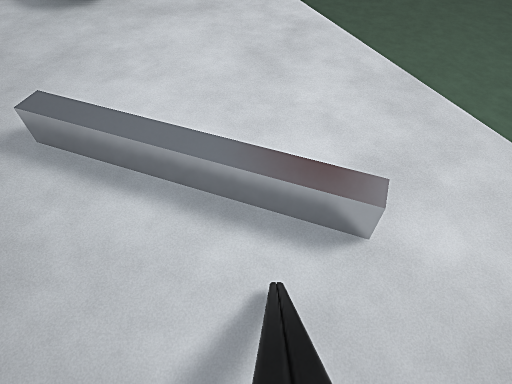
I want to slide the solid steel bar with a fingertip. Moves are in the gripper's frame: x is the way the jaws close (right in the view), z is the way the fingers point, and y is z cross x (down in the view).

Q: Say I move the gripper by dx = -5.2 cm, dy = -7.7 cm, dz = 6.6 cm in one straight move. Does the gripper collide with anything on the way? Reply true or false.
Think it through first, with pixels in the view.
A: Path of the gripper's tip: (276, 286) to (180, 108)
Height above the table: 0.4 cm to 2.1 cm
After 5.8 cm, a finger hits the solid steel bar at (224, 179).
Answer: true
